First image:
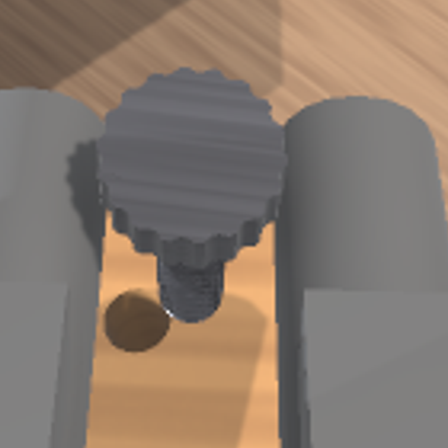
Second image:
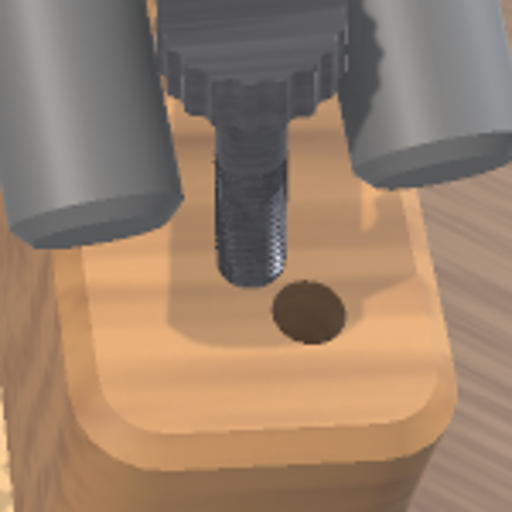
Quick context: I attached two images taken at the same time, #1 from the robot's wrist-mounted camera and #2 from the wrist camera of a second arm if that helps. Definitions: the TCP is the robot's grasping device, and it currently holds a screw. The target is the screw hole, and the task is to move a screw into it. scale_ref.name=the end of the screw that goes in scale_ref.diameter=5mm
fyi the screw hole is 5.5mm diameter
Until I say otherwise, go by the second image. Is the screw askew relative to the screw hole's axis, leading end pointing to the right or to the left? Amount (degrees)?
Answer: 9.5° right
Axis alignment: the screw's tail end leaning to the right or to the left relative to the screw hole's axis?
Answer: Left
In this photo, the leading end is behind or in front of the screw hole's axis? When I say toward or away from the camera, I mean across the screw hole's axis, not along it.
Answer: In front
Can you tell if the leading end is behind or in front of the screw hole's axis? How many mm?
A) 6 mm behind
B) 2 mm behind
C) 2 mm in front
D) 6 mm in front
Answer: C
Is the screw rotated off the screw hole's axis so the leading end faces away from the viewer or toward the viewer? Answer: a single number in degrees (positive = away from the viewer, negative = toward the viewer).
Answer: -0.8
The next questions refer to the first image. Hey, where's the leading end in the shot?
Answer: (190, 292)
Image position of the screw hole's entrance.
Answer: (136, 320)
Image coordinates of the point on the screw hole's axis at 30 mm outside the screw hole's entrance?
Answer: (62, 136)
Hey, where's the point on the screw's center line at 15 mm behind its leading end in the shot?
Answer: (191, 220)
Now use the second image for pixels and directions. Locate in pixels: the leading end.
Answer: (251, 262)
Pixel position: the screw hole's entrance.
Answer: (309, 312)
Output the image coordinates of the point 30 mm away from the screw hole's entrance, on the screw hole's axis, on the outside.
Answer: (393, 65)
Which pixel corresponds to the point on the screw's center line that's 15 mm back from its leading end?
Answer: (251, 127)
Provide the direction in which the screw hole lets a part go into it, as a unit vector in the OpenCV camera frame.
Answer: [-0.09, 0.52, 0.85]
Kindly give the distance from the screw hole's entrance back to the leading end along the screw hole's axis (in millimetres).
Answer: 7
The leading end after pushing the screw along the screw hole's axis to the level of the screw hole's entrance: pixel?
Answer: (236, 310)
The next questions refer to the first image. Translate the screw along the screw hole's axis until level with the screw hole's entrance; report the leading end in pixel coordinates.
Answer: (202, 327)
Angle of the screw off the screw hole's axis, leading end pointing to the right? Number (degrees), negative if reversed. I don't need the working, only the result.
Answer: -5.8
